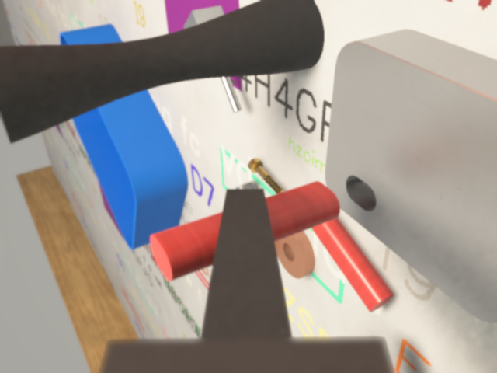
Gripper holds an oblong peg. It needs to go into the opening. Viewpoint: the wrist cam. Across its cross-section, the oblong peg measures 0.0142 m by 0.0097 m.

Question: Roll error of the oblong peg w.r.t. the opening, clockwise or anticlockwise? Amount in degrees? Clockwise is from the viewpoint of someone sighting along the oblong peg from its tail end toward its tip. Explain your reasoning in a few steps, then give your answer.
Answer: Across its tip, its midline runs from [323, 212] to [326, 186]
Matched to the opening, that would run from [323, 212] to [326, 186]
So it's rolled about 0°
Final answer: 0°

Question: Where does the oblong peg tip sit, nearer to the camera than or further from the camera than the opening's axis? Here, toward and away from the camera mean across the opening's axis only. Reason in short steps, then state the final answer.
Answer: Tip at [324, 200], opening at [360, 193]
Gap along the axis ≈ 17.6 mm
Pushed straight in, it lands at [368, 182]
Its miss has a component of 11.7 px nearer to the camera
Scale that way ≈ 1.88 px/mm
Offset = 11.7 / 1.88 = 6.2 mm
Final answer: Nearer

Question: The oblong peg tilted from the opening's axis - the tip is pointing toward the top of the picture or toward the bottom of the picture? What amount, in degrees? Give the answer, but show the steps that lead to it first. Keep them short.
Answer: Tip at [324, 200]
50 mm back along its center line: [173, 253]
If it were straight, that would be at [174, 260]
The difference has a component of 7.0 px toward the top of the picture
At about 3.83 px/mm, that's 7.0 / 3.83 = 1.8 mm
Its tail end leans asin(1.8 / 50) = 2° that way, so its tip points toward the bottom of the picture
Final answer: Down, 2°

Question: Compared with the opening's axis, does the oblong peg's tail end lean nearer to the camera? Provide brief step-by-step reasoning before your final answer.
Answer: If it were straight, the oblong peg would be seen about 58° from end-on
It's seen about 56° from end-on
Its tail end leans 58 - 56 = 2° nearer to the camera, so its tip points further from the camera
Final answer: Yes

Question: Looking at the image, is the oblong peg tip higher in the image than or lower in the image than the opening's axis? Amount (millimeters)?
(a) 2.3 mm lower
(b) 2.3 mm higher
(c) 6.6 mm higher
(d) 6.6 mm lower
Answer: b

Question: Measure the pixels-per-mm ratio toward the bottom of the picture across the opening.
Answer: 3.0

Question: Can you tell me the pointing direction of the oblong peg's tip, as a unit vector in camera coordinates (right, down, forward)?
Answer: [0.86, -0.27, 0.44]

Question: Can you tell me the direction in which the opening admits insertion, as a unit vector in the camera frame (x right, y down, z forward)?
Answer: [0.86, -0.31, 0.41]

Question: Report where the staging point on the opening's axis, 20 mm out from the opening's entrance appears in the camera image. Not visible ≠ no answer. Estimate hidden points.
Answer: [312, 213]

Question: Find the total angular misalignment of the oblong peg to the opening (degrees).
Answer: 3°
